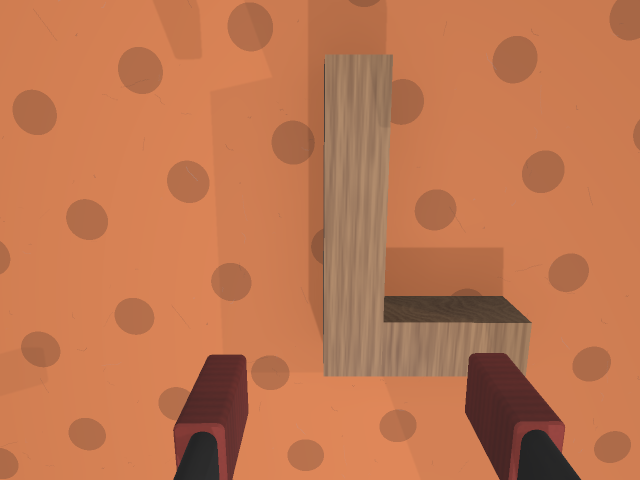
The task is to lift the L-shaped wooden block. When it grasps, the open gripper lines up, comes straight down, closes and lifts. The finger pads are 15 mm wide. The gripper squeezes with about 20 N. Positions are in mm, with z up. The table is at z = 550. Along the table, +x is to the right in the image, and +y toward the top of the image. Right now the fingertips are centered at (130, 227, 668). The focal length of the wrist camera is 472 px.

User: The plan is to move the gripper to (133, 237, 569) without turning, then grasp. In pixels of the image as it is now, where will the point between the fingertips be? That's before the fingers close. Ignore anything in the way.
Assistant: (345, 253)

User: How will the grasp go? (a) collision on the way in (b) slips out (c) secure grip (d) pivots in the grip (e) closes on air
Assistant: c

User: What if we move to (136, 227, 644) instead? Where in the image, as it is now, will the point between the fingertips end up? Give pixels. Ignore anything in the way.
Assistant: (369, 344)

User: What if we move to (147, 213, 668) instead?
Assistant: (418, 432)

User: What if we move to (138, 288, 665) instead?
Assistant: (395, 150)

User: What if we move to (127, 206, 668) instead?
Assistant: (345, 452)

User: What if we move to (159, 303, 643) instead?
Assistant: (459, 91)

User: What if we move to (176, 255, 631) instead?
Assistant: (491, 249)
